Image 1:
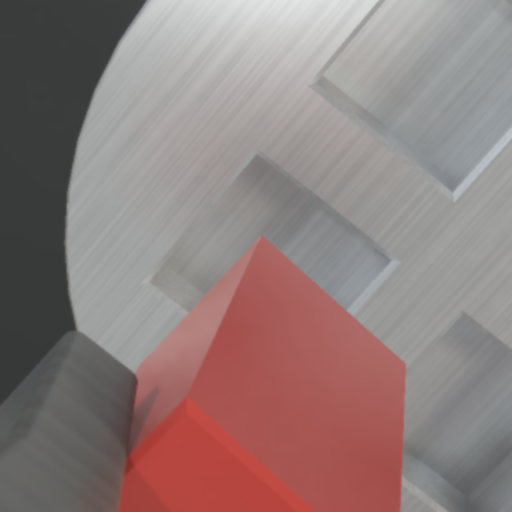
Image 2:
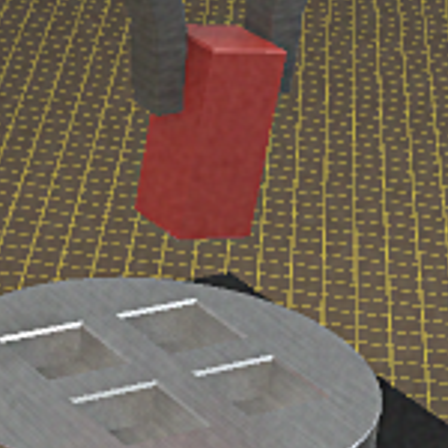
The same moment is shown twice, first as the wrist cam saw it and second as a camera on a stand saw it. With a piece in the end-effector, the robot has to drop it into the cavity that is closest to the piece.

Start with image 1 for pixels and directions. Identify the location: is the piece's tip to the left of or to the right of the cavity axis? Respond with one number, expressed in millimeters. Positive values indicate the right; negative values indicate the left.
+0.5
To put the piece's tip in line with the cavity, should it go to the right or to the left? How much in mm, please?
left, 0.5 mm
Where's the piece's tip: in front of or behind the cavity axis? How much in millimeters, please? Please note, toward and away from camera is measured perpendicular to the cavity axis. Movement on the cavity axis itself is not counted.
behind, 0.4 mm
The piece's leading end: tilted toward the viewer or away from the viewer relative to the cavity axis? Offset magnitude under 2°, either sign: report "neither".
away
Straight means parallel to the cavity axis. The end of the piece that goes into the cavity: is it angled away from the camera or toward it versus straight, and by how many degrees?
Away from the camera, 2.7°
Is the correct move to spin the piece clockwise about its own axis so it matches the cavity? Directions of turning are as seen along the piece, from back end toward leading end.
no
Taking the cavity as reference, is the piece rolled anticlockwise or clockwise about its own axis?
clockwise
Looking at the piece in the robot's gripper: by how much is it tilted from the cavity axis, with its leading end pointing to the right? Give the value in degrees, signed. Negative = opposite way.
+6.0
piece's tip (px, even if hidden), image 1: (270, 362)
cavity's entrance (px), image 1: (269, 273)
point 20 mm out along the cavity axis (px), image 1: (267, 332)
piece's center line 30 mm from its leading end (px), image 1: (231, 485)
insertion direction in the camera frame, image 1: [0.07, -0.24, 0.97]
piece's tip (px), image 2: (191, 225)
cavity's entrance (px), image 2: (182, 325)
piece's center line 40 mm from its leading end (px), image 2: (221, 63)
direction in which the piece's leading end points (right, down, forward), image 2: [-0.16, 0.87, 0.46]
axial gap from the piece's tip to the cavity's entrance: 27.2 mm
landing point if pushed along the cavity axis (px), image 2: (180, 326)
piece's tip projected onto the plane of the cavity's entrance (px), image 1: (273, 276)
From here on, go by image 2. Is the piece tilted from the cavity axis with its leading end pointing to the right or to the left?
left
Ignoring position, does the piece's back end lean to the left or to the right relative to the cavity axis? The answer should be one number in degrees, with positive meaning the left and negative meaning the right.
-4.3
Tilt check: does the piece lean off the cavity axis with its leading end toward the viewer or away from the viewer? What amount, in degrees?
toward, 5.0°
